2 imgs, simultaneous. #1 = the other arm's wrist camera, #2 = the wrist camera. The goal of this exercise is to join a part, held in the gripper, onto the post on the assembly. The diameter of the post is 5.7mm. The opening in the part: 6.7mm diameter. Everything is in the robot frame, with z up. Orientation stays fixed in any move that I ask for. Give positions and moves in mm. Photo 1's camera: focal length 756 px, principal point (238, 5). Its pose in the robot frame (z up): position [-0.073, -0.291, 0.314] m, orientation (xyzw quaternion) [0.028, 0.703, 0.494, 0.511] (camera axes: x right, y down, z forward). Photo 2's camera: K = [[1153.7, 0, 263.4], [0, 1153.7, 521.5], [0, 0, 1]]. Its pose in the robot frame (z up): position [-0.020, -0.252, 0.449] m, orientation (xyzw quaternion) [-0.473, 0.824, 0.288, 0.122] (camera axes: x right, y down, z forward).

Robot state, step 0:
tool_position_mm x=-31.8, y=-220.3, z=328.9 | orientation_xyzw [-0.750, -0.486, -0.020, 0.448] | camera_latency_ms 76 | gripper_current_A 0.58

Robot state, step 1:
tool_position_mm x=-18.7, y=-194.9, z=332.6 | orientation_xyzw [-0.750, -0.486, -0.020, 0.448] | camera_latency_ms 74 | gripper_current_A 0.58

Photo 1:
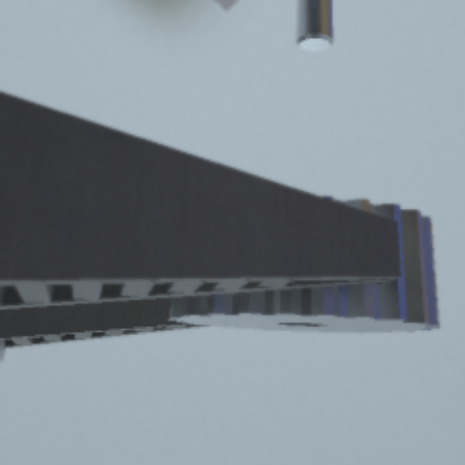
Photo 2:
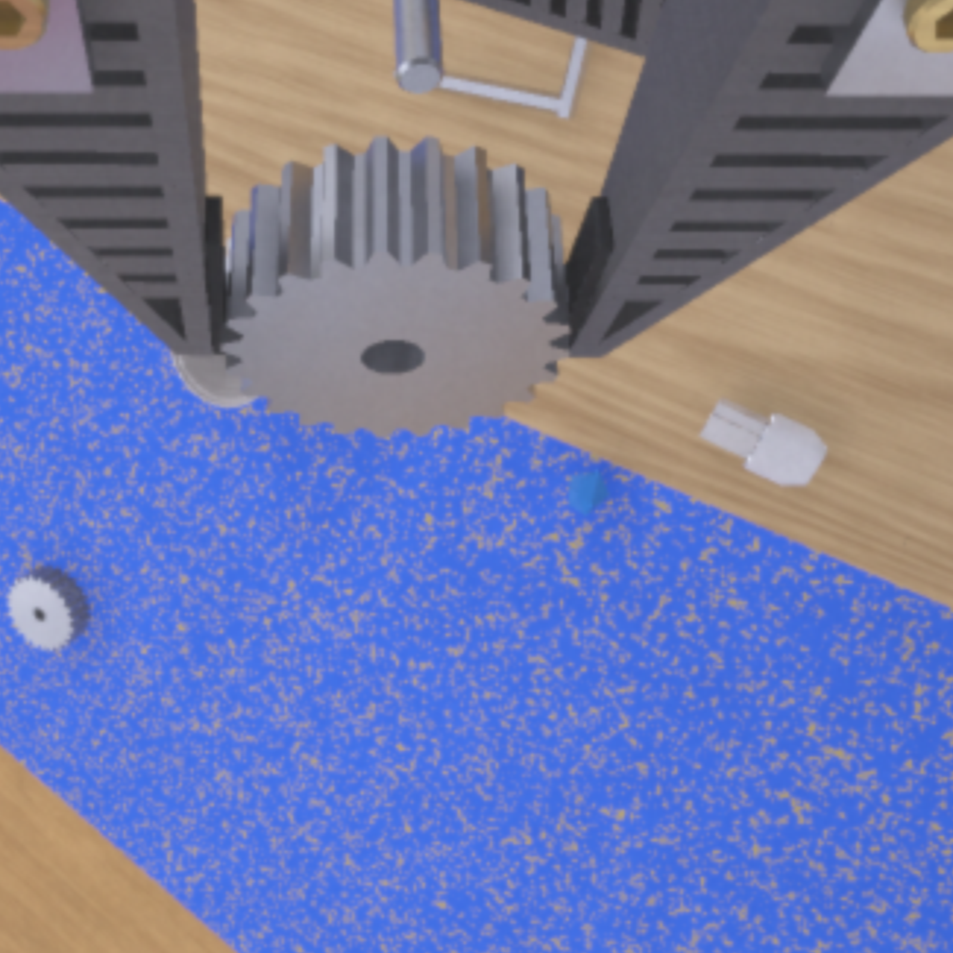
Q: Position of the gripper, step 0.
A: x=-31.8, y=-220.3, z=328.9
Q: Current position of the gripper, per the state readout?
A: x=-18.7, y=-194.9, z=332.6
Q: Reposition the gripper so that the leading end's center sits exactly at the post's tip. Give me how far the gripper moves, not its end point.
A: x=16.4, y=-5.5, z=-19.6
